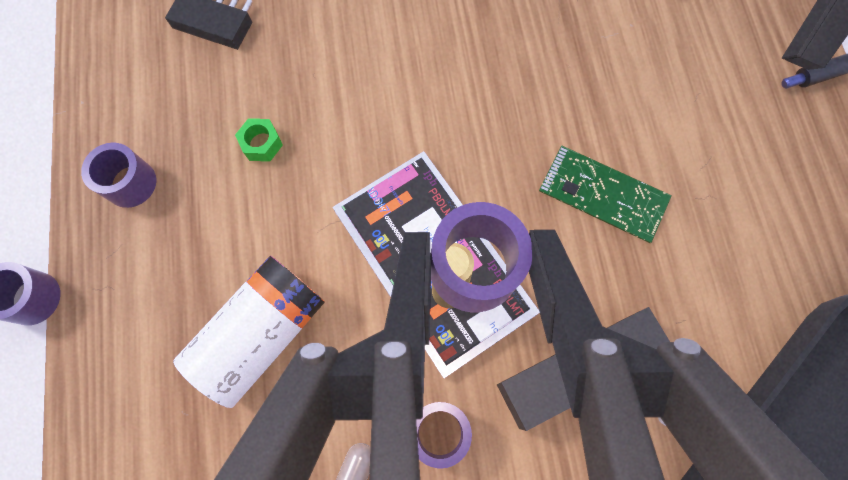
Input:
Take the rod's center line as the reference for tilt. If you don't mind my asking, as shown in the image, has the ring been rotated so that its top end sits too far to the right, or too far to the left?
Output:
Its top end sits 2° too far to the right.
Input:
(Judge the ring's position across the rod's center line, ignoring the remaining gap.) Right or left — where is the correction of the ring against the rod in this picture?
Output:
Left
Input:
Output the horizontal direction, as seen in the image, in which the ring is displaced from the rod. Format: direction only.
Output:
right
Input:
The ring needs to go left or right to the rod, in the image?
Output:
Left
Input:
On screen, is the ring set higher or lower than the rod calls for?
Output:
lower
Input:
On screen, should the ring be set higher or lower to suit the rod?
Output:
higher
